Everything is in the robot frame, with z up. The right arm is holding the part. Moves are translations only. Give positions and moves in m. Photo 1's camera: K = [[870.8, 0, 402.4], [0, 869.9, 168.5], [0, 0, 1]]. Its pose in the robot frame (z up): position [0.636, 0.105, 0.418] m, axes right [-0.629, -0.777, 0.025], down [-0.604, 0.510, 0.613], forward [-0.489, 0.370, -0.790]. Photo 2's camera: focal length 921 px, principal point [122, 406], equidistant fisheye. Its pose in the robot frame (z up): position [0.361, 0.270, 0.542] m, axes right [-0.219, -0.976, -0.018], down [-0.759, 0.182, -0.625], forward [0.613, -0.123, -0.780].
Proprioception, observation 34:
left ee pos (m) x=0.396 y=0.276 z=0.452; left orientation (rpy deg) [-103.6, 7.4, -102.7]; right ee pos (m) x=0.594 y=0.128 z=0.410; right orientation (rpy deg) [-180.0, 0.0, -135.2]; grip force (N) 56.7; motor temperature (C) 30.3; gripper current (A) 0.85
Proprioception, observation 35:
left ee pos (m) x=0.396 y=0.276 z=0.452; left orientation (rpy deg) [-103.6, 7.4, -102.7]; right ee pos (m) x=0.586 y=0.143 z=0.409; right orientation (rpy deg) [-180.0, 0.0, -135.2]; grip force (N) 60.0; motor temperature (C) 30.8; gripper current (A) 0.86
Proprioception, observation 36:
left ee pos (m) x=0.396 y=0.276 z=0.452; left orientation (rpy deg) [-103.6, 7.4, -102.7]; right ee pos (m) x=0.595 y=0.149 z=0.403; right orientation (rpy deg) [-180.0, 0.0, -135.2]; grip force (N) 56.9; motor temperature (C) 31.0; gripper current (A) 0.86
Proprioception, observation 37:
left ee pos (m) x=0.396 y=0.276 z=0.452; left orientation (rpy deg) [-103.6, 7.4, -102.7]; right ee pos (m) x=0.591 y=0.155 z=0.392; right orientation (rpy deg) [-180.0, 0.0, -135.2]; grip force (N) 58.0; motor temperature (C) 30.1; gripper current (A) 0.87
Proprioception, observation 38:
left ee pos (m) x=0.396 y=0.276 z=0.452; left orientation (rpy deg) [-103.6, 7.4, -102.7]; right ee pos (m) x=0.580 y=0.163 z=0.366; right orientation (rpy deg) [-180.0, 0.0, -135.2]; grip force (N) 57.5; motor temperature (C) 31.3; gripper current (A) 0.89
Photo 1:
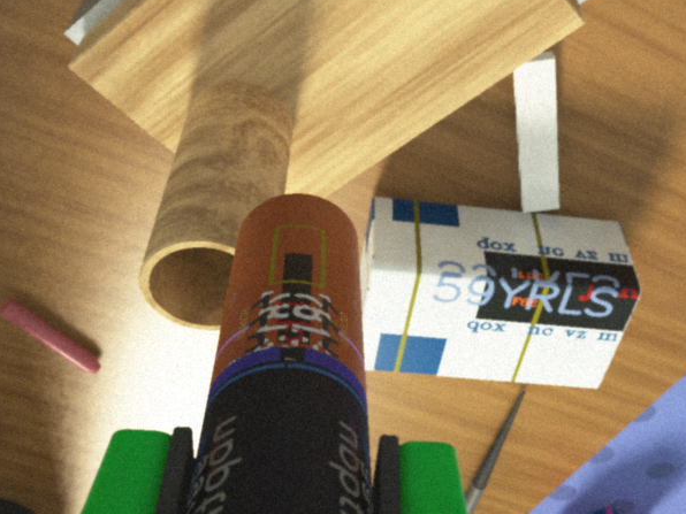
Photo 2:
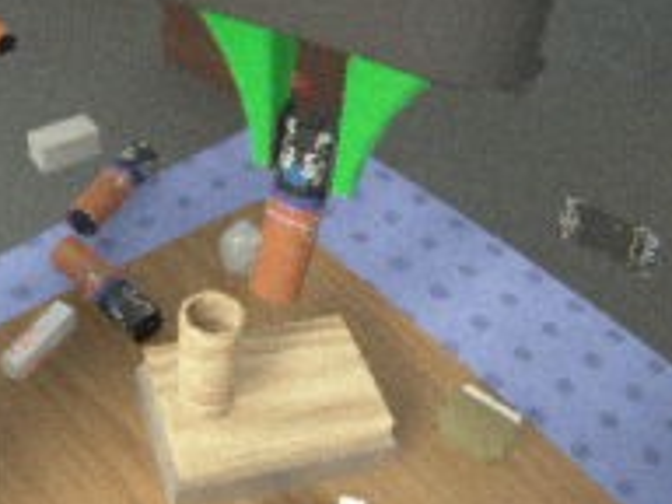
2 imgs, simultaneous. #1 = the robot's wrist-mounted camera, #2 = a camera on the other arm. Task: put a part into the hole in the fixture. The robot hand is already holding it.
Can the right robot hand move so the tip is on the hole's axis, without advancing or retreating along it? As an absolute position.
x=0.579 y=0.186 z=0.366

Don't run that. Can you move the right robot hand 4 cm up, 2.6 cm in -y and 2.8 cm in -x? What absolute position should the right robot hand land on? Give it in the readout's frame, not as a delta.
x=0.552 y=0.137 z=0.406

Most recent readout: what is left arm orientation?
[-103.6, 7.4, -102.7]
